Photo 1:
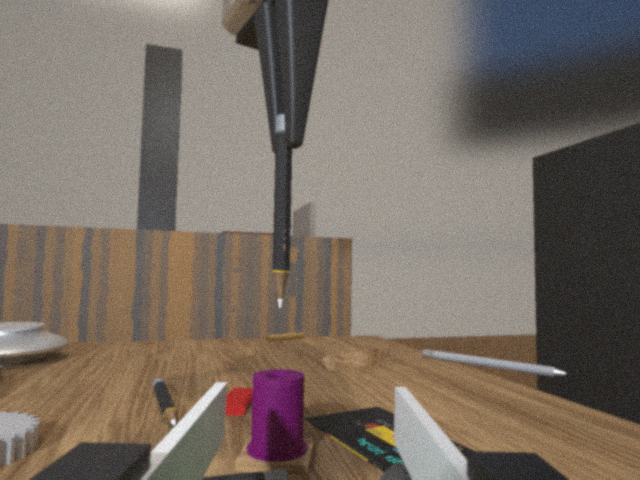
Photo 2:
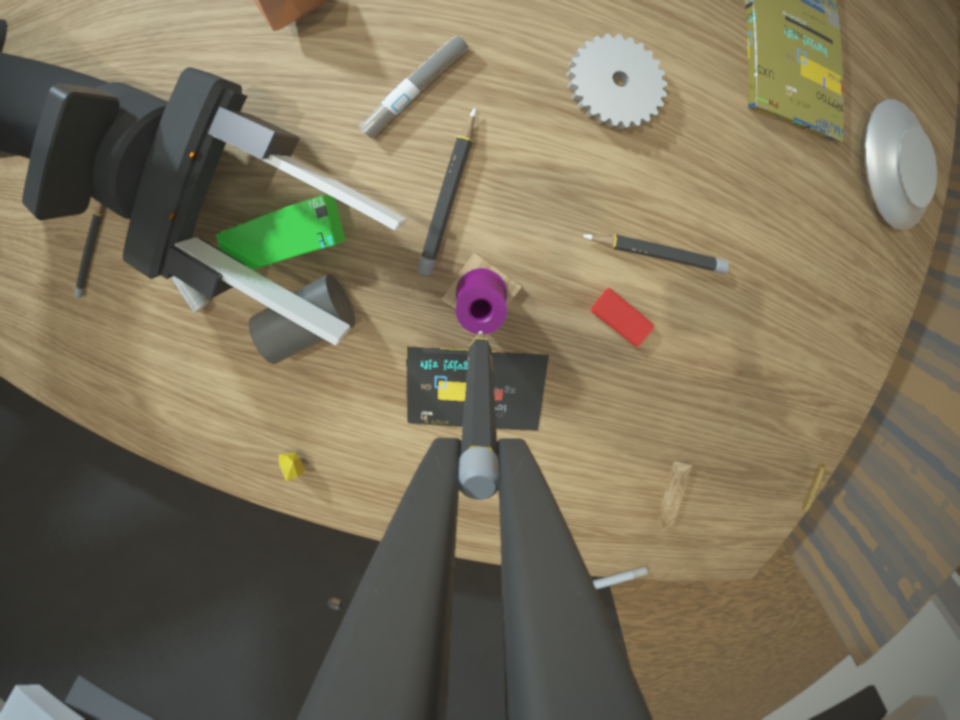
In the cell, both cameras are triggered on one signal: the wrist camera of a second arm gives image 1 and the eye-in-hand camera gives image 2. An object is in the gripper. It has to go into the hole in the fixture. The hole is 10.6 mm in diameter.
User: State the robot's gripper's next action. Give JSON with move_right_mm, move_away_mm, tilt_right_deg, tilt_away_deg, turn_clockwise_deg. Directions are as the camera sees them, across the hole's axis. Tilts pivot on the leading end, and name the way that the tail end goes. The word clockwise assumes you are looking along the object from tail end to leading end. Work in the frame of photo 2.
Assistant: {"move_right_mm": 0.1, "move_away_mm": 0.1, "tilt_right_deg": 0, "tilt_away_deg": 0, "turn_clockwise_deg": 0}
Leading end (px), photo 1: [280, 307]
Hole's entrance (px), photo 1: [278, 374]
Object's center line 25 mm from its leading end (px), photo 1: [281, 256]
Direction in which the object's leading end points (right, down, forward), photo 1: [-0.02, 1.00, -0.08]
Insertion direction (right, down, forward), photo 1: [-0.02, 1.00, -0.08]
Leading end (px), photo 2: [480, 332]
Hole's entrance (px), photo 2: [481, 310]
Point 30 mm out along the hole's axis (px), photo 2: [480, 331]
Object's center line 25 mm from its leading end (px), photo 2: [480, 355]
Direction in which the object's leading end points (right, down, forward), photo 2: [0.01, -0.39, 0.92]
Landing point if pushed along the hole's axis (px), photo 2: [480, 310]
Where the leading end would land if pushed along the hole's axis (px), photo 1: [278, 374]
